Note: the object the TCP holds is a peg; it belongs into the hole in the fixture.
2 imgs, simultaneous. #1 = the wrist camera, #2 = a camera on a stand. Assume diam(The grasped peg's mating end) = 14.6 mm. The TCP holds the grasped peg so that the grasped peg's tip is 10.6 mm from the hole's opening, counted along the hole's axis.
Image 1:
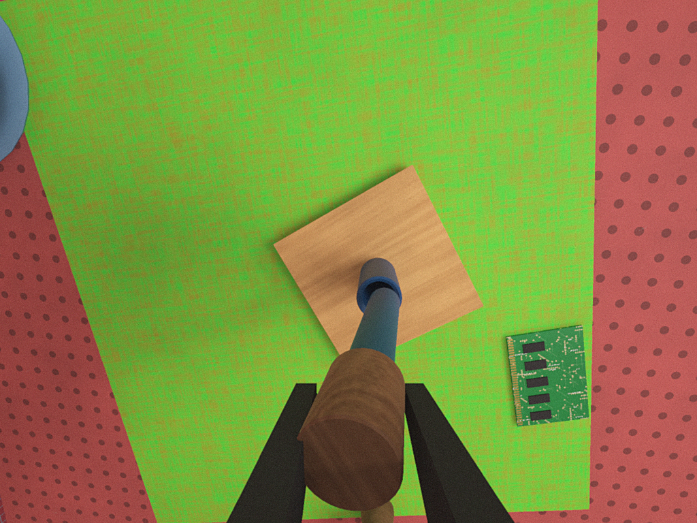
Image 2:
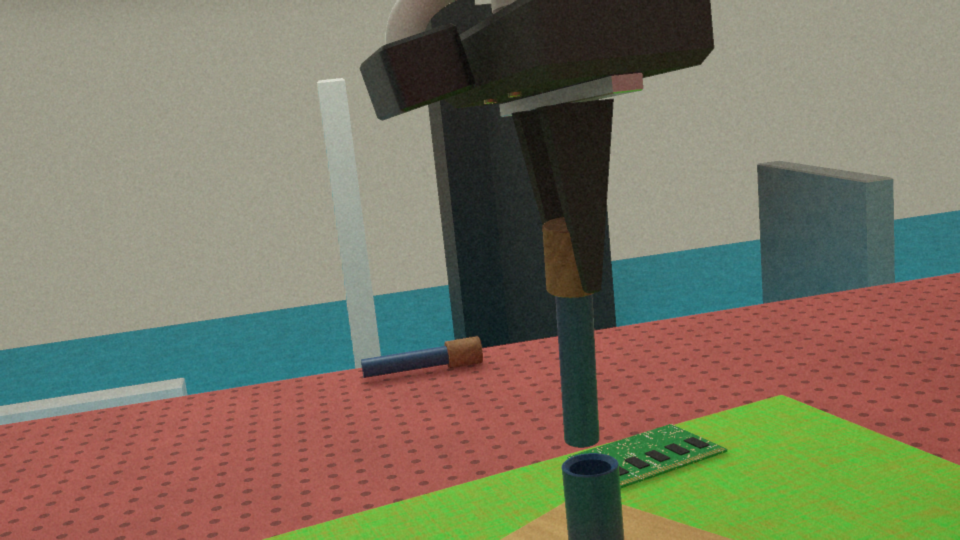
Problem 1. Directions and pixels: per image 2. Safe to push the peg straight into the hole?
No. Swing the peg's rear end 6 deg to the far side, pivoting on its leading end. Shift the peg 0.24 cm right and 0.16 cm to the near side. Then guide it straight in.
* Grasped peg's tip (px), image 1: [384, 302]
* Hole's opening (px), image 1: [379, 298]
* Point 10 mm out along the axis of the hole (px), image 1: [379, 305]
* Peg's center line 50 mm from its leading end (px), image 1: [372, 354]
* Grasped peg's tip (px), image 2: [581, 439]
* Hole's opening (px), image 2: [589, 464]
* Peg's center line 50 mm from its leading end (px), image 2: [575, 326]
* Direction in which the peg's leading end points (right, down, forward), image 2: [0.08, 0.95, 0.32]
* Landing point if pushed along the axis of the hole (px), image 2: [583, 463]
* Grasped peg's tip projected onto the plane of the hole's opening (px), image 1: [383, 295]
